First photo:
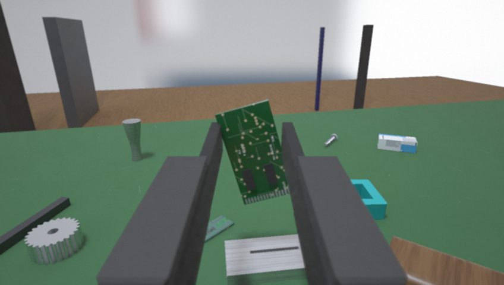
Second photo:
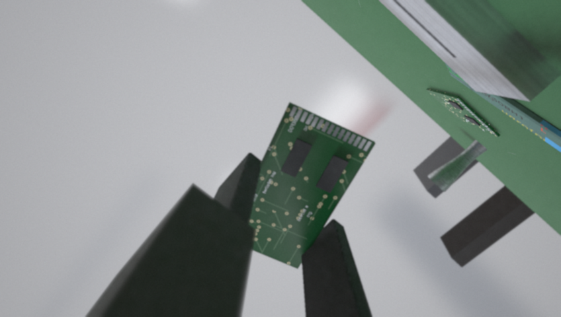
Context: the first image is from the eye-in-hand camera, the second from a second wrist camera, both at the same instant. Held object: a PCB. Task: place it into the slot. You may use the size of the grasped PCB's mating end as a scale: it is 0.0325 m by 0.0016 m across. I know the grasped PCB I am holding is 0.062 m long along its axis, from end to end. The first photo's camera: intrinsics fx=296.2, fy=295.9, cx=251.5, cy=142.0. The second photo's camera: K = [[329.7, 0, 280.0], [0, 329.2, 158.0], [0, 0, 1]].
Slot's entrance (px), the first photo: (274,249)
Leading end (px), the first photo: (268,198)
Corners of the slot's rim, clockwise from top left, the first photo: (249,250), (298,246), (299,248), (250,253)
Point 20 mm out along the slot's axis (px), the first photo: (275,225)
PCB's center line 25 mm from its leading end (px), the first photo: (258,163)
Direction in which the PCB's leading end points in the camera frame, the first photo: [0.27, 0.92, 0.29]
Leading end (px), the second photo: (333,122)
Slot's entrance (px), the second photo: (413,18)
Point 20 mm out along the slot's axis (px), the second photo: (364,72)
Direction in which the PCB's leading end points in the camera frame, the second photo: [0.41, -0.83, -0.39]
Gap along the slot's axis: 38.3 mm
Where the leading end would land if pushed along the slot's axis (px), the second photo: (420,29)
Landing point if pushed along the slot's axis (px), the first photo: (267,246)

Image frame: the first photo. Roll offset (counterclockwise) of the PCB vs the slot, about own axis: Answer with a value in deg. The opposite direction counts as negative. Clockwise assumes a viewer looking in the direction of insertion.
-7

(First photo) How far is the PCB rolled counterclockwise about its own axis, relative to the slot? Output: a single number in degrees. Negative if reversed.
-7

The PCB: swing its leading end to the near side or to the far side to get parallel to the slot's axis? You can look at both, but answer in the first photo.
Far side

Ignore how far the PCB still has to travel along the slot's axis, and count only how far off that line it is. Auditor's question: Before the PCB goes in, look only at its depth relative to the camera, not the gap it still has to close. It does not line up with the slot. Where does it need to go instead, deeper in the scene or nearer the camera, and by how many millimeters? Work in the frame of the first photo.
Nearer the camera, 2.8 mm

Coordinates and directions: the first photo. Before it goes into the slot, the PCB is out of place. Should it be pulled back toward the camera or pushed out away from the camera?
Pulled back

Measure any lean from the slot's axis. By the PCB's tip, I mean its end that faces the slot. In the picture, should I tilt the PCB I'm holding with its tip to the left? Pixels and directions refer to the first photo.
Yes

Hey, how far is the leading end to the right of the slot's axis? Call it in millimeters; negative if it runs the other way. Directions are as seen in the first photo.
-4.6

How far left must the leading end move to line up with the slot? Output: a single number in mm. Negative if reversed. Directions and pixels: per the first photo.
-4.6
